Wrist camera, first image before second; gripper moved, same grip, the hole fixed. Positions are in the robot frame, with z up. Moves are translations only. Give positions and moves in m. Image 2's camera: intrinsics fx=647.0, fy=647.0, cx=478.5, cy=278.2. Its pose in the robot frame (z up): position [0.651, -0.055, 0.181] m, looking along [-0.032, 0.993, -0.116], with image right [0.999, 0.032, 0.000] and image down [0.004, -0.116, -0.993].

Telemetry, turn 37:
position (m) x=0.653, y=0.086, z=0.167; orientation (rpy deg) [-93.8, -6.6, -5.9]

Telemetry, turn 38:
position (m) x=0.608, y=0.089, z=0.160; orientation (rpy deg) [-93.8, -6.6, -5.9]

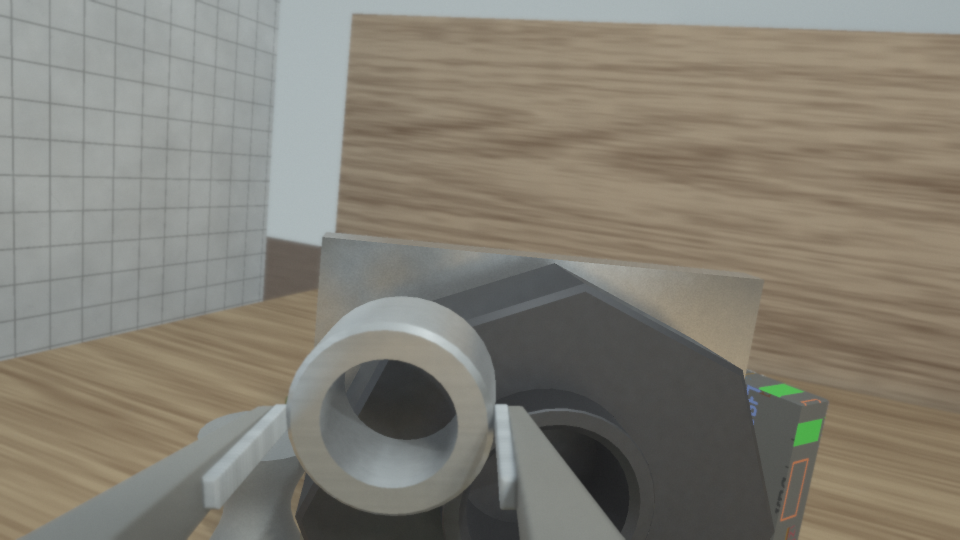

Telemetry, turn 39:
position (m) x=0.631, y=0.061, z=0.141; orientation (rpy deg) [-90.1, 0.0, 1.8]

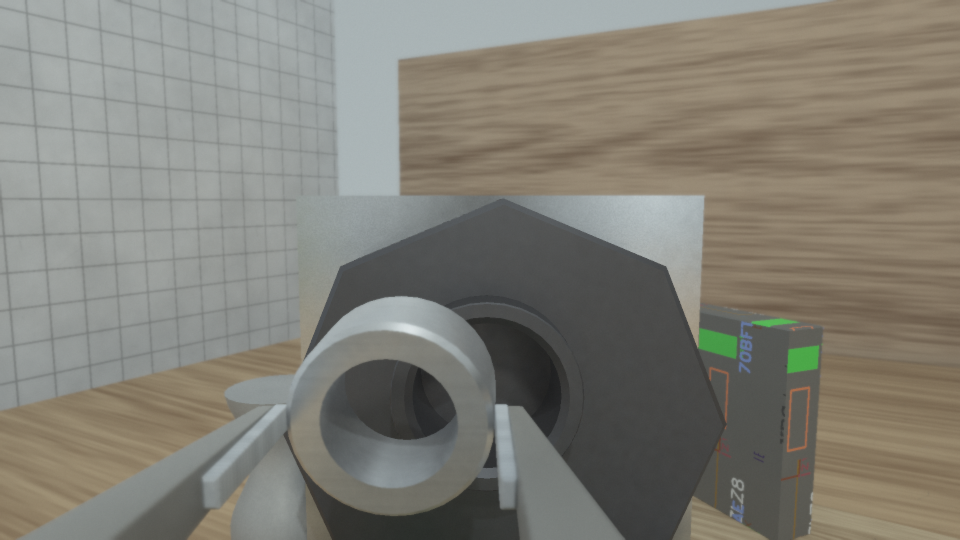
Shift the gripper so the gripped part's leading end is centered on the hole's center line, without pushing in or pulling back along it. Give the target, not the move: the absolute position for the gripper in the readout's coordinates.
x=0.649, y=0.062, z=0.128
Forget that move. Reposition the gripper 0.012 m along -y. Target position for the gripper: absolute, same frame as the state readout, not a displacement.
x=0.631, y=0.049, z=0.141
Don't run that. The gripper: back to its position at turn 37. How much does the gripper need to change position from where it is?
x=0.022, y=0.025, z=0.026
